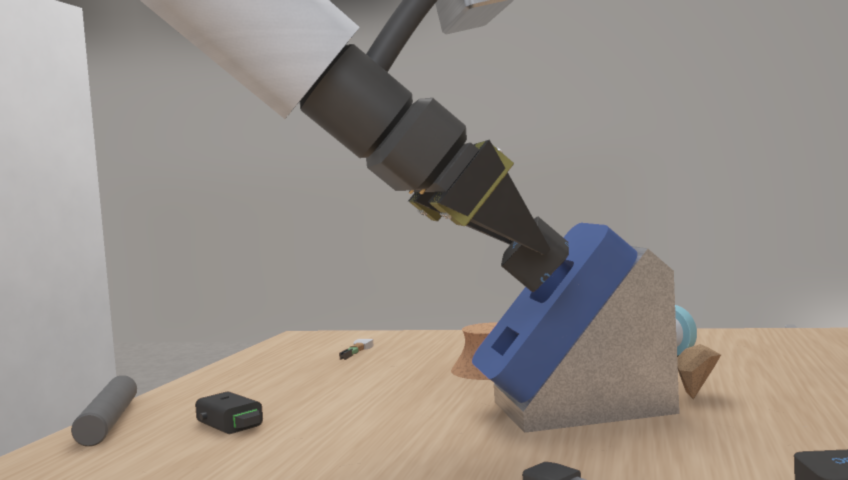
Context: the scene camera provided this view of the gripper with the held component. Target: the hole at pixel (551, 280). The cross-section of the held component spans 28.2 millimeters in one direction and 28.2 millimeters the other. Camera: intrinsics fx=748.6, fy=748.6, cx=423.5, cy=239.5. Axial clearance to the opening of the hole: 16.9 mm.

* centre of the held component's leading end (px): [550, 266]
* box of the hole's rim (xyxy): [527, 257, 576, 304]
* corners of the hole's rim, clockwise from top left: [557, 257], [576, 262], [544, 304], [527, 297]
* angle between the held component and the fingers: 7°
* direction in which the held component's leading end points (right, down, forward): [0.77, 0.64, 0.05]
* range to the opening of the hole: 43.1 cm
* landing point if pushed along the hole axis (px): [574, 286]
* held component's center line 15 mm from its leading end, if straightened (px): [529, 249]
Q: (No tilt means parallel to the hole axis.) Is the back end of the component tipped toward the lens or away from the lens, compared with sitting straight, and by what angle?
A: Away from the lens, 7°
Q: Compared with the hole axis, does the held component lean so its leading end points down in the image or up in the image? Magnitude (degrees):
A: down, 1°
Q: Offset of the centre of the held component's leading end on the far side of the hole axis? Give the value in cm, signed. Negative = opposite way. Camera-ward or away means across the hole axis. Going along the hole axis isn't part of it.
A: -3.41
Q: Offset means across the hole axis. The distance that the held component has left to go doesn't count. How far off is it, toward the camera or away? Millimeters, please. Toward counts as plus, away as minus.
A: +34.1 mm
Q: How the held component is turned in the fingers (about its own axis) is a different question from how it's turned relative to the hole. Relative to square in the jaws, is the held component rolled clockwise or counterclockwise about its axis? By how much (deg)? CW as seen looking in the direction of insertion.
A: clockwise, 22°
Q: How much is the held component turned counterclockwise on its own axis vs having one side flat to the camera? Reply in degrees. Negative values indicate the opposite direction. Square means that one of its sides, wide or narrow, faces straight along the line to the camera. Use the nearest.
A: -14
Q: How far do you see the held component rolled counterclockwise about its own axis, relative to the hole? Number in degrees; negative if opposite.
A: -22
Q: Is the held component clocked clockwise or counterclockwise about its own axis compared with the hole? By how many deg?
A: clockwise, 22°
